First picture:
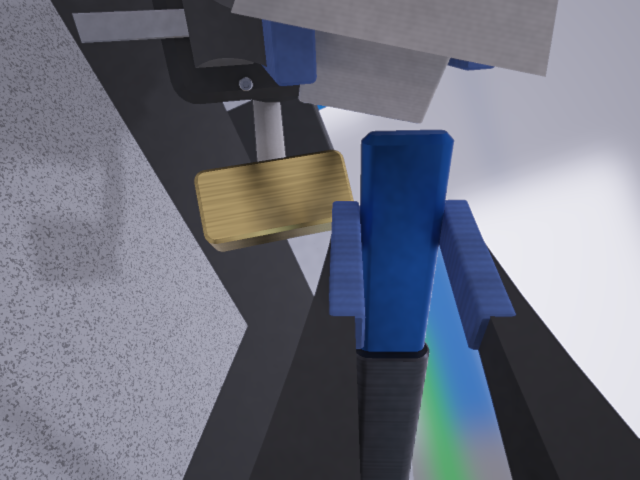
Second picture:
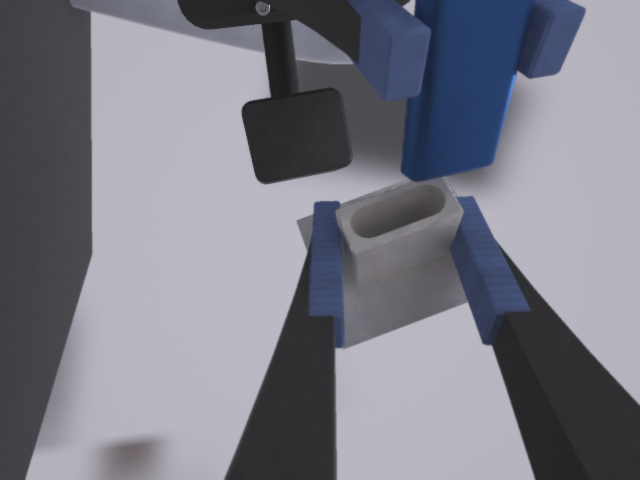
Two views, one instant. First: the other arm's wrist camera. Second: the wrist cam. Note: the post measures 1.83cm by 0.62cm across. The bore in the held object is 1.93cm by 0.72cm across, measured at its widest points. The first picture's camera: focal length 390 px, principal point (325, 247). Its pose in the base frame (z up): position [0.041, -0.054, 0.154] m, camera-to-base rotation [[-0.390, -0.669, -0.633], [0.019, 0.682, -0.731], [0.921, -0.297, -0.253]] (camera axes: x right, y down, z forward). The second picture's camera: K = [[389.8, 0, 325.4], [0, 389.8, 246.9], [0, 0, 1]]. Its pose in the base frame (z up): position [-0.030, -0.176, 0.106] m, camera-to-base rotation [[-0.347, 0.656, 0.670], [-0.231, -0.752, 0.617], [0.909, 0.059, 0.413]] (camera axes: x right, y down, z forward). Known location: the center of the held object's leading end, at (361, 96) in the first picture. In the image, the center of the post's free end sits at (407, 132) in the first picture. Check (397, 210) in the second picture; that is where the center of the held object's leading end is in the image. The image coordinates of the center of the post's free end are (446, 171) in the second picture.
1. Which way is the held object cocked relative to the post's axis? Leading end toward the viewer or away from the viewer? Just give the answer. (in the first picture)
Away

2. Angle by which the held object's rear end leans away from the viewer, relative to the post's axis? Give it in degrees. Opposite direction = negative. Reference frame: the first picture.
-20

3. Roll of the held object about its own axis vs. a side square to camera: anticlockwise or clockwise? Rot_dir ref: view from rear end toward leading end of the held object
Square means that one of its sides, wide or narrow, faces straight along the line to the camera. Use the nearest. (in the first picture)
Anticlockwise

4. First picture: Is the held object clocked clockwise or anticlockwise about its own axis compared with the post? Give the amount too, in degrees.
Clockwise, 1 degree

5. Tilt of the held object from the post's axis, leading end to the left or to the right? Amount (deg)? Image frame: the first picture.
Left, 14 degrees

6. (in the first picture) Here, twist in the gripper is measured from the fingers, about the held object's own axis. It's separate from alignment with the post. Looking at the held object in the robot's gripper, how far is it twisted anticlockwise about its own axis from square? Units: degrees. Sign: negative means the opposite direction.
-18

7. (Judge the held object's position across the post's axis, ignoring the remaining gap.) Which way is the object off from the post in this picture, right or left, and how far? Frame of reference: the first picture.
Left, 9 mm

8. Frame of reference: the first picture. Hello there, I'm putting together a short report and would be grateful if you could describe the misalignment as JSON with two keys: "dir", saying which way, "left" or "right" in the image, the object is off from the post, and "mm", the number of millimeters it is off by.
{"dir": "left", "mm": 9}
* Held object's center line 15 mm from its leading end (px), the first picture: (383, 12)
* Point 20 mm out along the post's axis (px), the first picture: (417, 13)
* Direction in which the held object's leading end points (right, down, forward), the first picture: [-0.16, 0.57, 0.81]
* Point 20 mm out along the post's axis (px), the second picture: (432, 251)
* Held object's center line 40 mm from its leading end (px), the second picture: (394, 281)
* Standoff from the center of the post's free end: 7 mm
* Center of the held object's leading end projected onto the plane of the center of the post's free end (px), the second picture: (400, 180)
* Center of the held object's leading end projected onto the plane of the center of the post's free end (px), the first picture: (360, 133)
